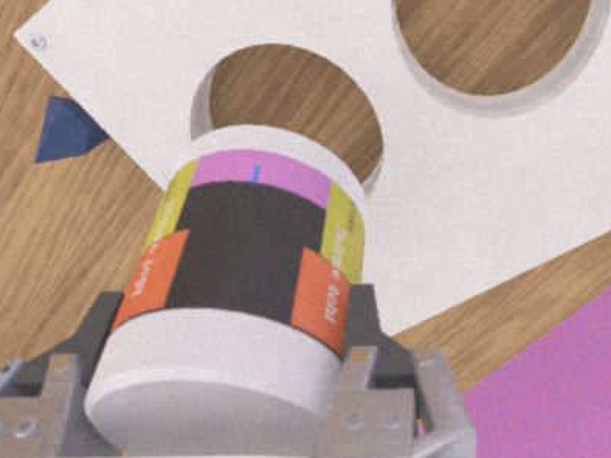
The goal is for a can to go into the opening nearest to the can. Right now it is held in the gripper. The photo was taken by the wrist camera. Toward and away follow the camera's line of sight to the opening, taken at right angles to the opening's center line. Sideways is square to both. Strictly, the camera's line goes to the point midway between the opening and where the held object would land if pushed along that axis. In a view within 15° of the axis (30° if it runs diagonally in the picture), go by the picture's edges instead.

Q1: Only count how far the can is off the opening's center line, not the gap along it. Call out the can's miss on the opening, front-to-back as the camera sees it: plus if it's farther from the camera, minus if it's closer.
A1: +6.5 mm
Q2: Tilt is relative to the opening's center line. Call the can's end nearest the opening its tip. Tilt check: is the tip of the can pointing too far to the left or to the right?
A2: left
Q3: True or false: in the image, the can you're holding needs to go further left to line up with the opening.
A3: True
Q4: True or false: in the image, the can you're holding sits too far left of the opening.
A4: False
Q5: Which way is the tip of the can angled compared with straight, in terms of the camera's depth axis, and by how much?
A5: Toward the camera, 14°
